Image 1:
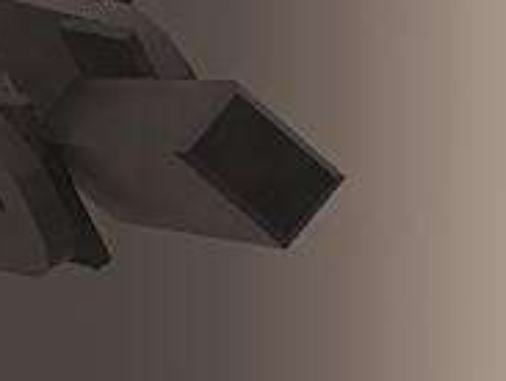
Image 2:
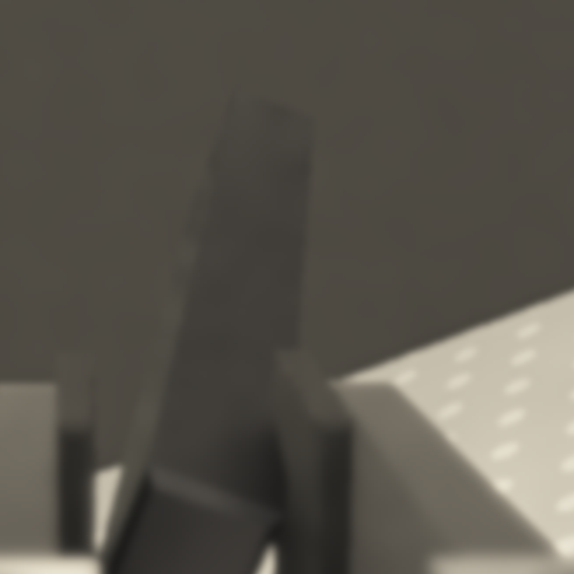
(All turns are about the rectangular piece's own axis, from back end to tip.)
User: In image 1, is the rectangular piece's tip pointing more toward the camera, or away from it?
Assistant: Toward

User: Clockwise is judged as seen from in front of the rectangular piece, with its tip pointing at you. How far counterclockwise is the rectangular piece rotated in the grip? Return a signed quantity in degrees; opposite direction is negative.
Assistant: 19

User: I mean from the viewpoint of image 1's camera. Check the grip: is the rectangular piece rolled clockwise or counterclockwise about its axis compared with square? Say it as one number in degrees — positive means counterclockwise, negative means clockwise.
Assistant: 19
